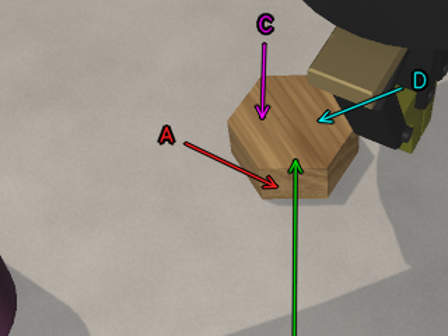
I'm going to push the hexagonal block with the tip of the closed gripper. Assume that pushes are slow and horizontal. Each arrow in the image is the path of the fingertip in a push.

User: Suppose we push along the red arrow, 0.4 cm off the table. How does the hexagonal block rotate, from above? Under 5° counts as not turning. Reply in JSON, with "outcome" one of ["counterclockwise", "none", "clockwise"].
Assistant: {"outcome": "counterclockwise"}

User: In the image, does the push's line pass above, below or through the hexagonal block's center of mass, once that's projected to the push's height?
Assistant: Below it

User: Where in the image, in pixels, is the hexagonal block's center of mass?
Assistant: (294, 136)

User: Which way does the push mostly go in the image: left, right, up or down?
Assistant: right
